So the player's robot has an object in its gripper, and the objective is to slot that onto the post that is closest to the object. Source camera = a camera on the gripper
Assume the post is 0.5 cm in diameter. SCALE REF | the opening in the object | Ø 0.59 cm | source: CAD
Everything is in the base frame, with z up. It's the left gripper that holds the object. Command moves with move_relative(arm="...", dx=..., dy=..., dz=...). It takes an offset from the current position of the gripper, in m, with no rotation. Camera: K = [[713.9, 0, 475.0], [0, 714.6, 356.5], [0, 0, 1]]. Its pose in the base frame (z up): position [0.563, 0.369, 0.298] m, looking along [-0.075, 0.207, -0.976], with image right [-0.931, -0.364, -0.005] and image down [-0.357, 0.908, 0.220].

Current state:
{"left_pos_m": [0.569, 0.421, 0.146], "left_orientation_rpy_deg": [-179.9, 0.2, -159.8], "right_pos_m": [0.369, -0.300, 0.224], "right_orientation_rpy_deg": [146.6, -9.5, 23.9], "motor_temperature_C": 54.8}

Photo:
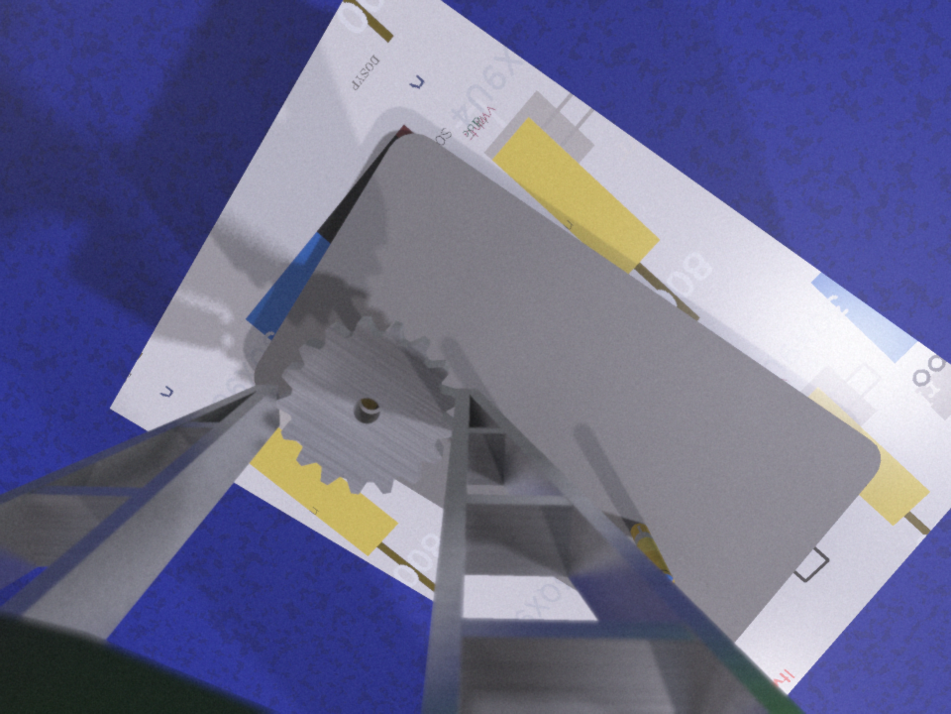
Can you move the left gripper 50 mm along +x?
move_relative(arm="left", dx=0.050, dy=0.000, dz=0.000)
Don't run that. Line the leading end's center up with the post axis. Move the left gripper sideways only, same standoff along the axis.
move_relative(arm="left", dx=0.000, dy=0.000, dz=0.000)
